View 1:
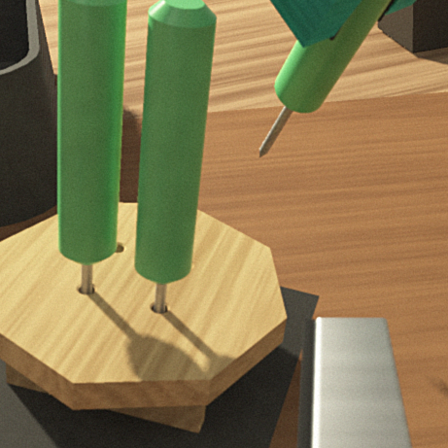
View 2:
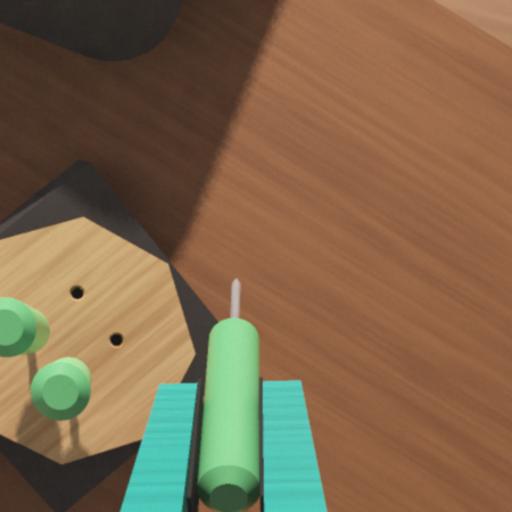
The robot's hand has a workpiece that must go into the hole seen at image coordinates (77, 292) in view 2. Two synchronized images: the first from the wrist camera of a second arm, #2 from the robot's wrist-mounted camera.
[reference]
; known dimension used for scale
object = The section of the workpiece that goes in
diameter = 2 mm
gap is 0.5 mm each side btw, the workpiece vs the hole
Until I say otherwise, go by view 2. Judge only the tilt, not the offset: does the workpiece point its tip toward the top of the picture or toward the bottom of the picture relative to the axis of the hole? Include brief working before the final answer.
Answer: Tip at x=236, y=278
50 mm back along its center line: x=231, y=407
If it were straight, that would be at x=282, y=258
The difference has a component of 148.7 px toward the bottom of the picture
At about 5.86 px/mm, that's 148.7 / 5.86 = 25.4 mm
Its rear end leans asin(25.4 / 50) = 31° that way, so its tip points toward the top of the picture
Answer: Up
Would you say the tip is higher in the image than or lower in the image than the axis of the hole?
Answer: Higher
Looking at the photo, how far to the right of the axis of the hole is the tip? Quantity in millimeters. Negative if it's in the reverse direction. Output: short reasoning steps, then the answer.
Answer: Tip at x=236, y=278, hole at x=77, y=292
Gap along the axis ≈ 10.6 mm
Pushed straight in, it lands at x=229, y=282
Its miss has a component of 152.1 px right
Scale that way ≈ 4.37 px/mm
Offset = 152.1 / 4.37 = 34.8 mm
Answer: +34.8
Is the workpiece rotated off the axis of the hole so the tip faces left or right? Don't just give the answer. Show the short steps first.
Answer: Tip at x=236, y=278
50 mm back along its center line: x=231, y=407
If it were straight, that would be at x=282, y=258
The difference has a component of 43.1 px left
At about 5.75 px/mm, that's 43.1 / 5.75 = 7.5 mm
Its rear end leans asin(7.5 / 50) = 9° that way, so its tip points right
Answer: Right
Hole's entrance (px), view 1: x=116, y=247
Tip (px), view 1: x=259, y=156
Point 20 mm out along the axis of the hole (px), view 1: x=120, y=158
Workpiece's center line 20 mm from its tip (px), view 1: x=288, y=109
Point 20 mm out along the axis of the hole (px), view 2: x=75, y=287
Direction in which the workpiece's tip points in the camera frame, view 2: [0.00, -0.57, 0.82]
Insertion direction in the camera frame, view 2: [-0.17, -0.07, 0.98]
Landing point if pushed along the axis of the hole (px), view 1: x=254, y=198
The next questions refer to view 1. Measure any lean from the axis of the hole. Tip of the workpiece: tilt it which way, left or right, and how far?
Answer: 10° to the right
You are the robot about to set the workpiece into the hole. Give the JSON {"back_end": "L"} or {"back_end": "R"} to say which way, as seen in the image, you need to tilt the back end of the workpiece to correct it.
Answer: {"back_end": "L"}
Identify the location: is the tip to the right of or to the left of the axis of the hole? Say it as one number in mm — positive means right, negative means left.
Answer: +26.8
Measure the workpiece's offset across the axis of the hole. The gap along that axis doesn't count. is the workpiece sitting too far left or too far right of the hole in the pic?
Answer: too far right
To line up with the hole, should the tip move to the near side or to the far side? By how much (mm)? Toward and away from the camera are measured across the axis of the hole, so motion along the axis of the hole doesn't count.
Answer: 22.4 mm to the near side
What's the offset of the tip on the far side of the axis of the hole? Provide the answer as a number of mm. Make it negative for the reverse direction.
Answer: +22.4
